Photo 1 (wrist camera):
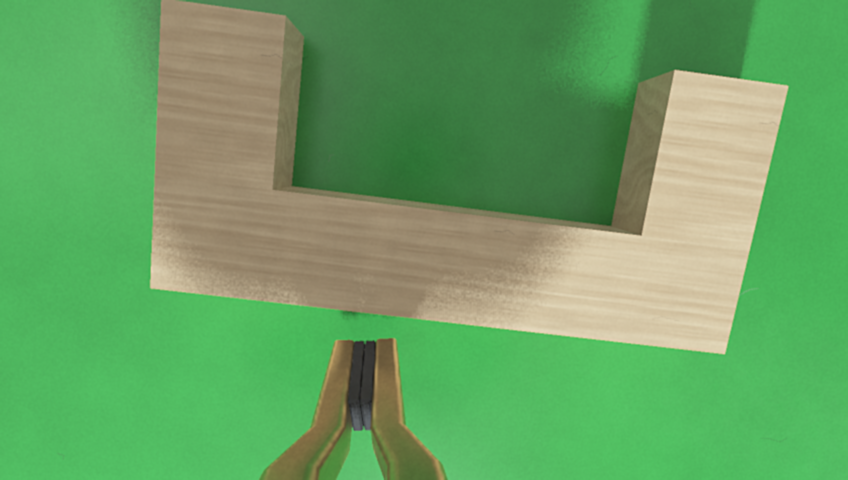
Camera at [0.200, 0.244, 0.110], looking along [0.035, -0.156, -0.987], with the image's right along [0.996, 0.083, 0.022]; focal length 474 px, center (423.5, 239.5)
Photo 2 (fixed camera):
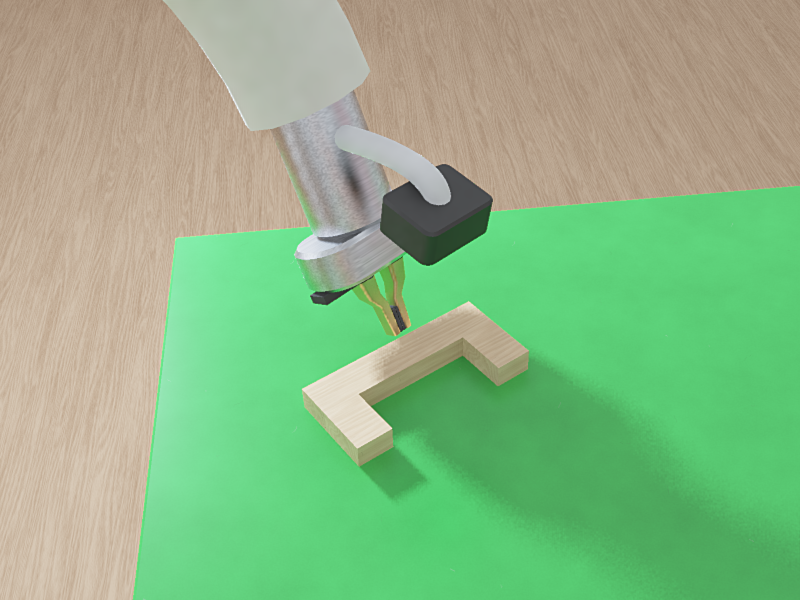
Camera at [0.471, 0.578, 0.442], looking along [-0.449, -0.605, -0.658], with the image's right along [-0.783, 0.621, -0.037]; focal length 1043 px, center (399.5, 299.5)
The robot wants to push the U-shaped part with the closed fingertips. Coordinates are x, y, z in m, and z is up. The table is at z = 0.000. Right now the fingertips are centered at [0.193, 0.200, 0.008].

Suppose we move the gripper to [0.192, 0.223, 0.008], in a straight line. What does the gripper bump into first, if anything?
The U-shaped part

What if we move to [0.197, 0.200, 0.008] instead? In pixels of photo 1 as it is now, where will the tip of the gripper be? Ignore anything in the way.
[386, 356]

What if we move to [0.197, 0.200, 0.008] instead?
[384, 355]
